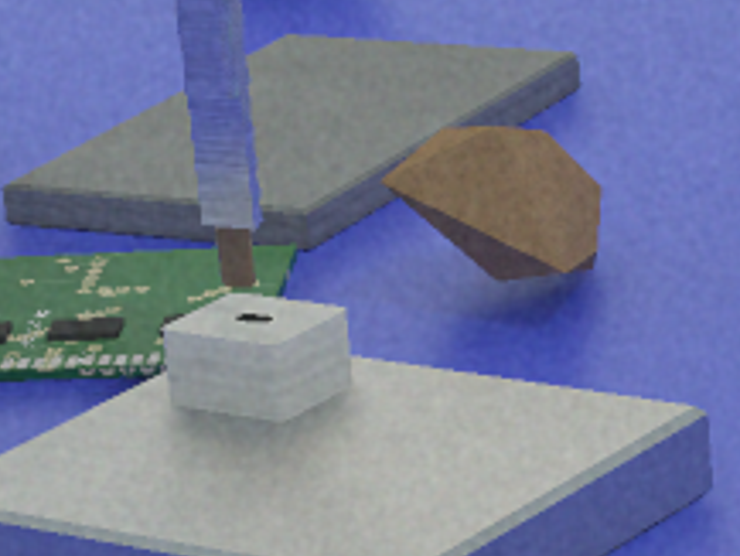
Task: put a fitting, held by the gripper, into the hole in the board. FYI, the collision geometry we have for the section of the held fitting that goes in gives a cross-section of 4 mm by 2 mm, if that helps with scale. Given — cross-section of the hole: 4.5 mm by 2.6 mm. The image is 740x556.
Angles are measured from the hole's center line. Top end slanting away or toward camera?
toward

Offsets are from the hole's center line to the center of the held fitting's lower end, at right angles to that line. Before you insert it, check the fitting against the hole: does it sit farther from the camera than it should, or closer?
Farther

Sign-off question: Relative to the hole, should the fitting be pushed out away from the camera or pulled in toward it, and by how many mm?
In toward the camera, 2.2 mm

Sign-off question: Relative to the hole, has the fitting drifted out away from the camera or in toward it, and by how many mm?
Out away from the camera, 2.2 mm

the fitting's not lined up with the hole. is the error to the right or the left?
to the left
